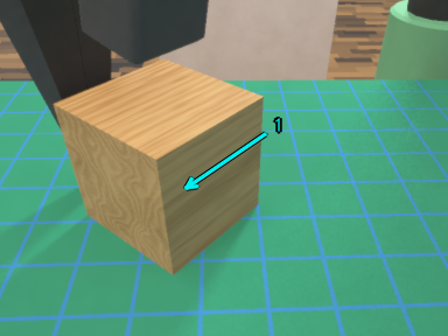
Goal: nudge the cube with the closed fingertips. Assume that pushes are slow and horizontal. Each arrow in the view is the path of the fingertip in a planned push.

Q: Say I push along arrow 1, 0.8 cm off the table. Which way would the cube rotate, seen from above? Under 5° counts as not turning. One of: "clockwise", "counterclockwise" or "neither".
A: neither
